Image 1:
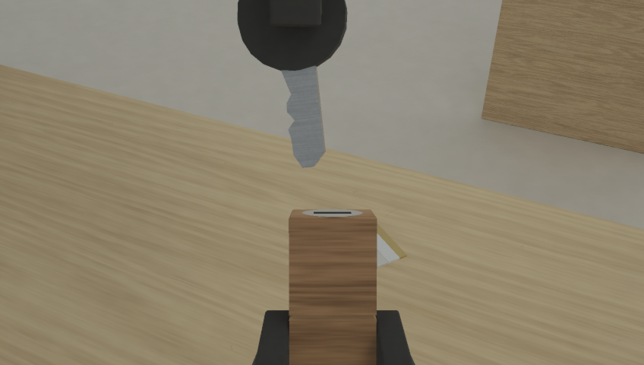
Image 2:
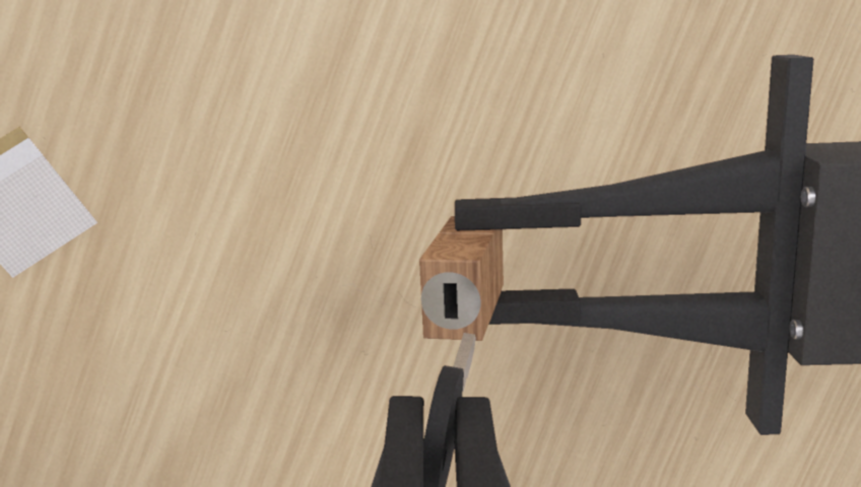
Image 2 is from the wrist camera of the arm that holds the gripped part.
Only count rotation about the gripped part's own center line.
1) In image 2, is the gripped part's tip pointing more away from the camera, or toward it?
away
